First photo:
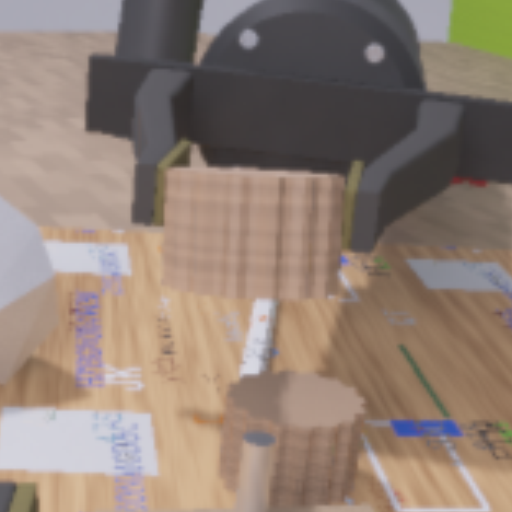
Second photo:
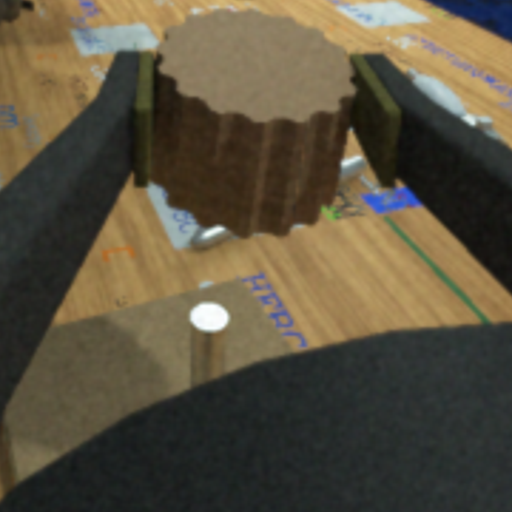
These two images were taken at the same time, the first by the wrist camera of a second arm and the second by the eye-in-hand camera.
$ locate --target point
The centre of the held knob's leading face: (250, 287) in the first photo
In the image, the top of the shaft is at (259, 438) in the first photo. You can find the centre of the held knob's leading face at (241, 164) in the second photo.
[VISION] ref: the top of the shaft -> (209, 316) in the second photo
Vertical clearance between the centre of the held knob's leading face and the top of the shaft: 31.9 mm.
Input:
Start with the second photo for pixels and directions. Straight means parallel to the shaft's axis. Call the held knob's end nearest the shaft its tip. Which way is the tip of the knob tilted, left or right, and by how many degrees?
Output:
Left, 5.1 degrees

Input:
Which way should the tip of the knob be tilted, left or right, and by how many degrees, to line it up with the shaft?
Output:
Right, 5.1 degrees

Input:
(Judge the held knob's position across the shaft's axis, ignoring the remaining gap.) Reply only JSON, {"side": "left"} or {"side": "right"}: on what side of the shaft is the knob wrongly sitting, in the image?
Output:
{"side": "right"}

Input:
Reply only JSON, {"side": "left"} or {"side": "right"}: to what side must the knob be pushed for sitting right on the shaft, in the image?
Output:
{"side": "left"}

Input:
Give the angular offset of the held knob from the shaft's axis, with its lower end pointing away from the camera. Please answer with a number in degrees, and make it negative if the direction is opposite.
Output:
10.7

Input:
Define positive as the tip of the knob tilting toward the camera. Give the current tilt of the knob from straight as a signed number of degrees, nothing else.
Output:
-10.7
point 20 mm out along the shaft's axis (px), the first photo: (269, 348)
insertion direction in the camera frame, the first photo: [-0.07, 0.96, 0.28]
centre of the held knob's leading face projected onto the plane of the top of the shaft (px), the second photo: (237, 320)
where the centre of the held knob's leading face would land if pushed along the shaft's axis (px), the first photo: (235, 432)
